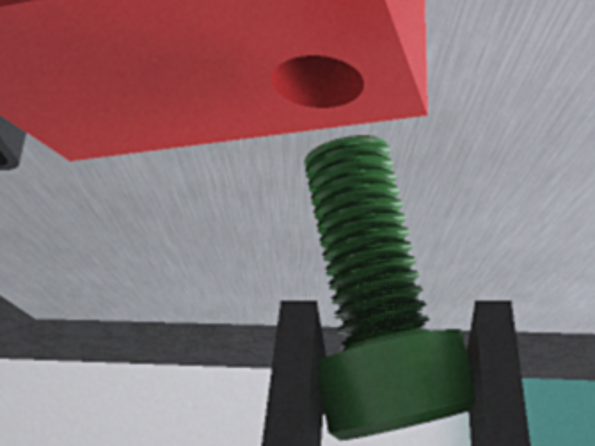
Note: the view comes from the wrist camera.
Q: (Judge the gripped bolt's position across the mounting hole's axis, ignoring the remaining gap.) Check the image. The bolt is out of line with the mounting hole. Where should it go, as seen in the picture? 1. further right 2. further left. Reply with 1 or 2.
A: 2

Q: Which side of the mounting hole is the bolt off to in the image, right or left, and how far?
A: Right, 4 mm

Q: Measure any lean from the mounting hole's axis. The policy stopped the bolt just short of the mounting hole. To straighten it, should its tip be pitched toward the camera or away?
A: Its tip should be pitched away from the camera.

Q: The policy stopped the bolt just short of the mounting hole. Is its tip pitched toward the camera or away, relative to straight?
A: Its tip is pitched toward the camera.

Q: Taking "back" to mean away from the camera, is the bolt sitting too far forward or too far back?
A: too far forward

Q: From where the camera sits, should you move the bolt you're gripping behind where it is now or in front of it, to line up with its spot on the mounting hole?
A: Behind

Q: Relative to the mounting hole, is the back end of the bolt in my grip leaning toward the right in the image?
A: Yes

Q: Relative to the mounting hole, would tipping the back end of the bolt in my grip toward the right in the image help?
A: No
